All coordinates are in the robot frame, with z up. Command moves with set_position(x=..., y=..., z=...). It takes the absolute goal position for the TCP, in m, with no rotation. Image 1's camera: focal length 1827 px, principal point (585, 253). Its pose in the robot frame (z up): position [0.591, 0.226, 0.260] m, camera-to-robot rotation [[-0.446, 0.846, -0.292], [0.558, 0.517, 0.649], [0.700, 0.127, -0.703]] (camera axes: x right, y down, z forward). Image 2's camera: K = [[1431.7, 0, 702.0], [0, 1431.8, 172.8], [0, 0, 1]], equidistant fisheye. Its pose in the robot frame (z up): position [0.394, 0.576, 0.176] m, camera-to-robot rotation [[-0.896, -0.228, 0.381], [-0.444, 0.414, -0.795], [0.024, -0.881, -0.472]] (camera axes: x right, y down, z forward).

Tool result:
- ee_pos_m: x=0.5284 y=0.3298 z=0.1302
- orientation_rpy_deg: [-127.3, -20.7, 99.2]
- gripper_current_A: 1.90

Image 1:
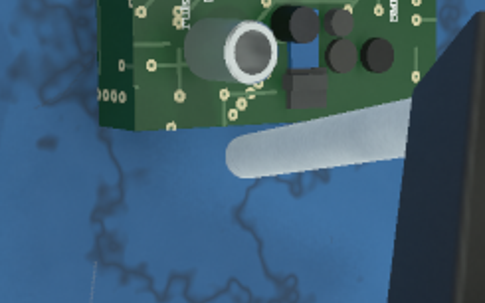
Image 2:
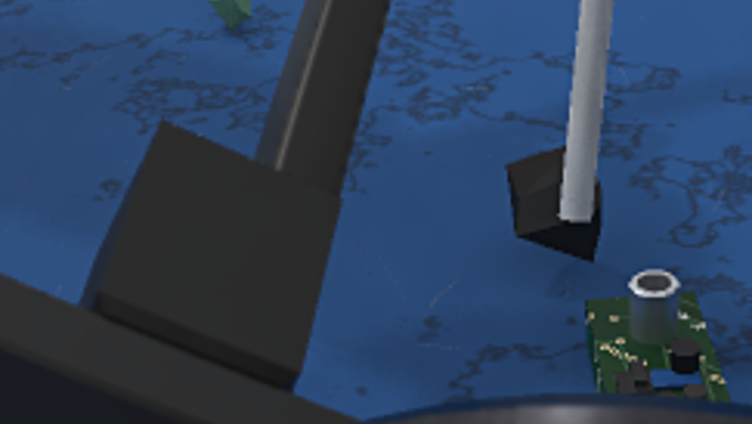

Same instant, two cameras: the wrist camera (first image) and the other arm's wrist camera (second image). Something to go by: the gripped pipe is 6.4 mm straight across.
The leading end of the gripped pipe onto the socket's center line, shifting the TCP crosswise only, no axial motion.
set_position(x=0.5115, y=0.3280, z=0.1302)
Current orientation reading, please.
[-127.3, -20.7, 99.2]
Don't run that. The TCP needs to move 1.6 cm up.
set_position(x=0.5284, y=0.3298, z=0.1462)
